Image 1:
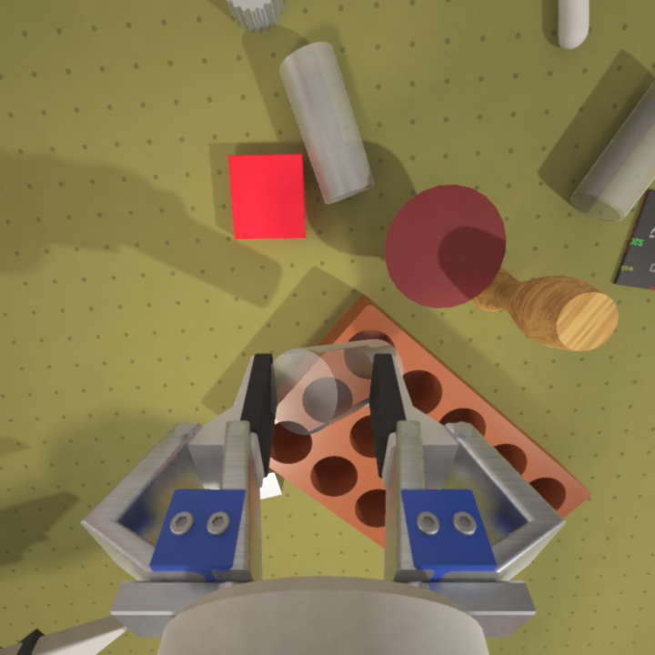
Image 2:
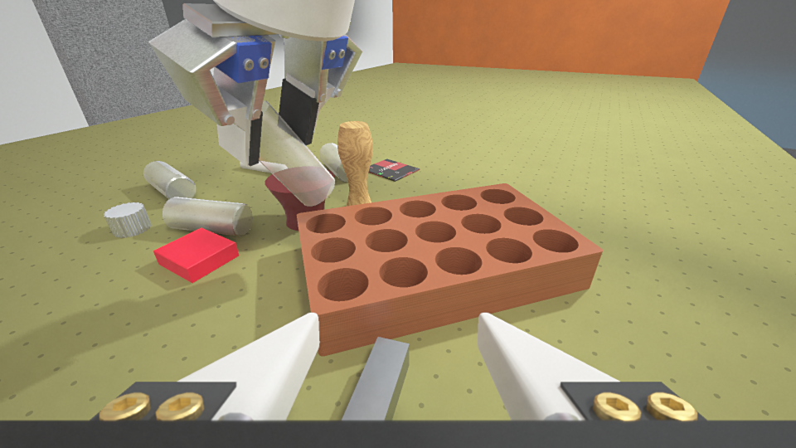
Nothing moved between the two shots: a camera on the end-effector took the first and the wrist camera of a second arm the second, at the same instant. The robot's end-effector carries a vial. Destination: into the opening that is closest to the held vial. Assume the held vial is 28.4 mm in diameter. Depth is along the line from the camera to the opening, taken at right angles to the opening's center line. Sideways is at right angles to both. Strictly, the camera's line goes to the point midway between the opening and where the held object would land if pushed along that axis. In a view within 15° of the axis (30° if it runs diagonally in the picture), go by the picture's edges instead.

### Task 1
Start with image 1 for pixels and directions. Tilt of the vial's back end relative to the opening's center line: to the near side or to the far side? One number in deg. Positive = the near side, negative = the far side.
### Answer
24
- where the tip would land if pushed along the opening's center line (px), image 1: (369, 351)
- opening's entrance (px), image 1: (369, 354)
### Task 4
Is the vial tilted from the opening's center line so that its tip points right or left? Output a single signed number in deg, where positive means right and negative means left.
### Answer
23
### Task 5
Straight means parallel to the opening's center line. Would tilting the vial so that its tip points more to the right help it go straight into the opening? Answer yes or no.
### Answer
no
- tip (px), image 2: (319, 191)
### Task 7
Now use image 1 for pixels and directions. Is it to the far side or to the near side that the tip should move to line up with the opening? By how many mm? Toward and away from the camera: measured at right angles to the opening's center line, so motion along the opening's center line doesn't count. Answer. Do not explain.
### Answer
2.3 mm to the far side
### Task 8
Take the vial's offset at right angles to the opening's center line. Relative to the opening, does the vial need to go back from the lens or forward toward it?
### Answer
Back from the lens, 2.3 mm.
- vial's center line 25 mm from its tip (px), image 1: (354, 374)
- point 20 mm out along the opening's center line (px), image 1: (374, 368)
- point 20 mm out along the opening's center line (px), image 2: (322, 199)
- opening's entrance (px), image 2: (325, 223)
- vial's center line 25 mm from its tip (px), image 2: (296, 167)
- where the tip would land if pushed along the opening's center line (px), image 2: (323, 222)
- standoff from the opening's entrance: 25.6 mm
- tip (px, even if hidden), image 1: (375, 367)
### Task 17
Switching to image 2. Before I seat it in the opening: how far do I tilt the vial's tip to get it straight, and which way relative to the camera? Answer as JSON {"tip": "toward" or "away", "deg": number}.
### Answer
{"tip": "toward", "deg": 13}
